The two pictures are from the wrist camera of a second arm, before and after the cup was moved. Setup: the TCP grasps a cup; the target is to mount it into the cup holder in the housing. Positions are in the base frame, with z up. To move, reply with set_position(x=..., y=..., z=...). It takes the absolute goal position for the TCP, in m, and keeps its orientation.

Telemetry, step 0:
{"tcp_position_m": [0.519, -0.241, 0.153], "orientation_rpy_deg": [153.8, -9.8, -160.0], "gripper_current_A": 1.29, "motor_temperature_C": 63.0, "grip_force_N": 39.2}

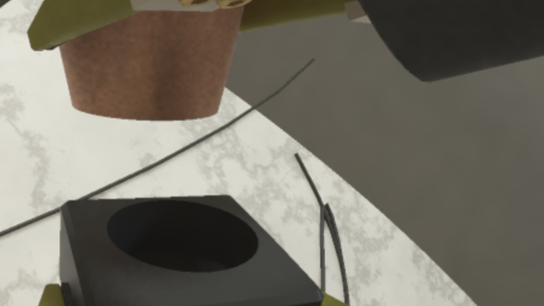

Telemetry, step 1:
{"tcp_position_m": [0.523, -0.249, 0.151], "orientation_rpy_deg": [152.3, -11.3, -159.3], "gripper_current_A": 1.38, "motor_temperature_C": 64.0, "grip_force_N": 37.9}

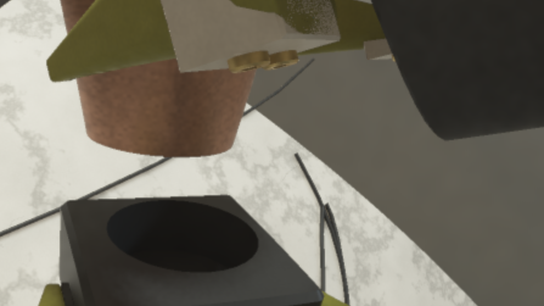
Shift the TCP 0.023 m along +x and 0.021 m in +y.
set_position(x=0.546, y=-0.228, z=0.151)
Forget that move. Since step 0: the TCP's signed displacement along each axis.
[0.004, -0.008, -0.002]
